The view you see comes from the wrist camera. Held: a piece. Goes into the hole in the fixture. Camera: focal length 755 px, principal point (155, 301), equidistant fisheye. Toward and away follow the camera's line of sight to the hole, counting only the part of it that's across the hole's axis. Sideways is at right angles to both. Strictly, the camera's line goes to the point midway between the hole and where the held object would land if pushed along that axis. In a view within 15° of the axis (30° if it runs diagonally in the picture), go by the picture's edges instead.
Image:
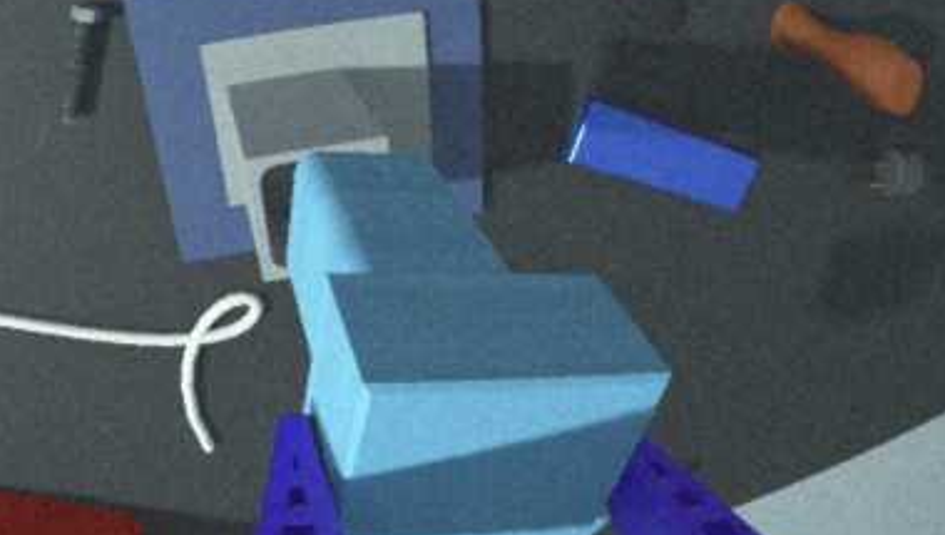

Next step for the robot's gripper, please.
Roll the piece 12 deg counterclockwise, as seen from its tail end. Shift the piece 8 mm left and 13 mm to the far side. Then slide it straight in.
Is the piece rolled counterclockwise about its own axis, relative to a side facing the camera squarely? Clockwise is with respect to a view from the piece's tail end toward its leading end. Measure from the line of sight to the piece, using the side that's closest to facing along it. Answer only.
No
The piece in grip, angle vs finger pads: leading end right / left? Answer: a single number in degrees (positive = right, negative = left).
0
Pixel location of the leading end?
(359, 217)
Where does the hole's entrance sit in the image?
(323, 211)
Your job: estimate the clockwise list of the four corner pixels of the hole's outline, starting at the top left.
(257, 167), (377, 148), (384, 252), (272, 271)
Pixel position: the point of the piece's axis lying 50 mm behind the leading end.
(416, 339)
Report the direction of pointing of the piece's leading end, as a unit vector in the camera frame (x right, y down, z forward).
[0.00, -0.56, 0.83]
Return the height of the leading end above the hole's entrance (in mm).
33 mm
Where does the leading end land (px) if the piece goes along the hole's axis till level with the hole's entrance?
(333, 163)
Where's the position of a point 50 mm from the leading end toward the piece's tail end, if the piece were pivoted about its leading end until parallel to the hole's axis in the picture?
(416, 339)
